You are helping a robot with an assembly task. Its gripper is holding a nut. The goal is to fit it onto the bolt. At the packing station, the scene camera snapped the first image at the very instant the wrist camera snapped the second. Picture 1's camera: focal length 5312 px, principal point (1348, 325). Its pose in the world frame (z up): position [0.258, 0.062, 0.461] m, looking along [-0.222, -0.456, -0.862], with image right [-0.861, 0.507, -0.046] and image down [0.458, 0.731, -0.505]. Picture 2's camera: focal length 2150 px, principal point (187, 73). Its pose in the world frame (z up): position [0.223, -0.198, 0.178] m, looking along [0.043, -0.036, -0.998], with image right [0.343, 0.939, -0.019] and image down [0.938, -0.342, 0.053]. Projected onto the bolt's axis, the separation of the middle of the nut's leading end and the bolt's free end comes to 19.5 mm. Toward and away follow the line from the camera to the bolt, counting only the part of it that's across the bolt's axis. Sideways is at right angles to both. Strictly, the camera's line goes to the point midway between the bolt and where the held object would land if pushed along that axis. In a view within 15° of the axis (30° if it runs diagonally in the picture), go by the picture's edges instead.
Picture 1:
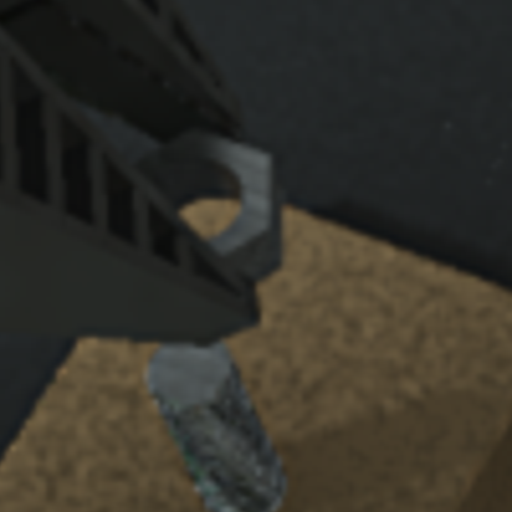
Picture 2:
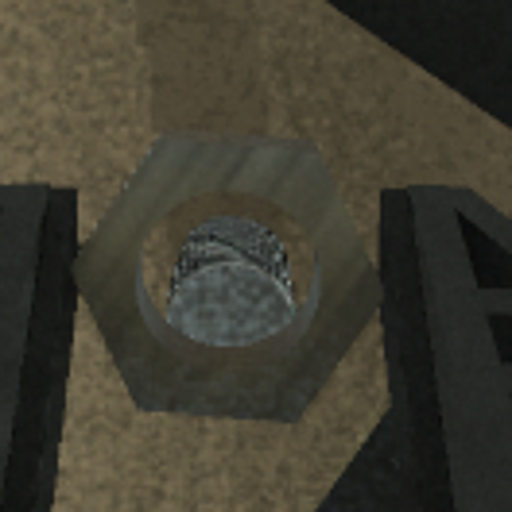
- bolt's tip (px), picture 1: (188, 368)
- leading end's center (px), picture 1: (211, 240)
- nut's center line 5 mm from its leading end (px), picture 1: (198, 210)
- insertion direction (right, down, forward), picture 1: [0.05, 0.51, 0.86]
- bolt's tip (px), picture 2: (231, 326)
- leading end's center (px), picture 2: (228, 261)
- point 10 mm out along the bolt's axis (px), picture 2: (231, 358)
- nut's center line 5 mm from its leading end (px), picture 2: (228, 276)
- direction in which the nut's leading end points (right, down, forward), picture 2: [0.02, -0.05, 1.00]
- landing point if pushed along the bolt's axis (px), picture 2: (228, 214)
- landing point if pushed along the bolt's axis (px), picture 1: (261, 353)
